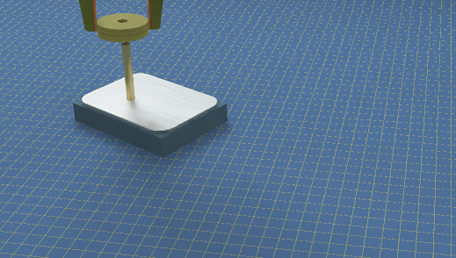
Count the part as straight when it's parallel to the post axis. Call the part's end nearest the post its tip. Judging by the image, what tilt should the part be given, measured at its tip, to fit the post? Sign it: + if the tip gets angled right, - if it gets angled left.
3°
